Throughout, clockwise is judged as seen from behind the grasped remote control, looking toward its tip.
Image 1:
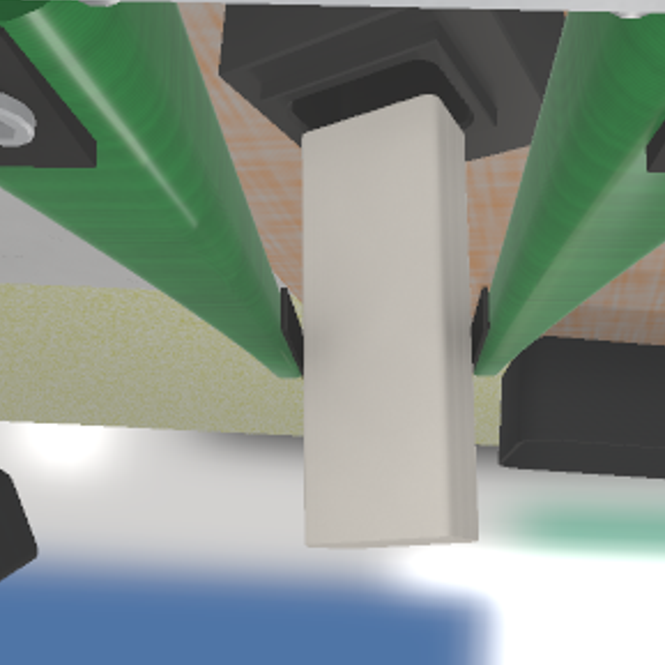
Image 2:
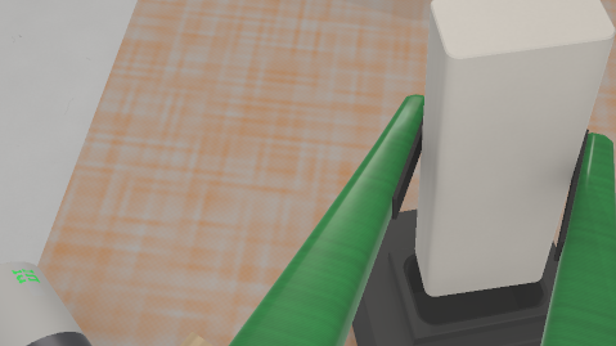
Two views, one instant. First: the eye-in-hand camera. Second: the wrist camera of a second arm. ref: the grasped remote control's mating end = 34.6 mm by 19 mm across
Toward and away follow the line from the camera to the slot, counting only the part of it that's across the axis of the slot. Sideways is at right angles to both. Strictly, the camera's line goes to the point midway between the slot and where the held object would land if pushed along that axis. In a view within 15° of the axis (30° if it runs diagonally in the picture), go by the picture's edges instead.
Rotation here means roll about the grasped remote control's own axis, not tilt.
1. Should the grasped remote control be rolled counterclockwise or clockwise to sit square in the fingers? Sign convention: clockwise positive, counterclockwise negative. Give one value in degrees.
27
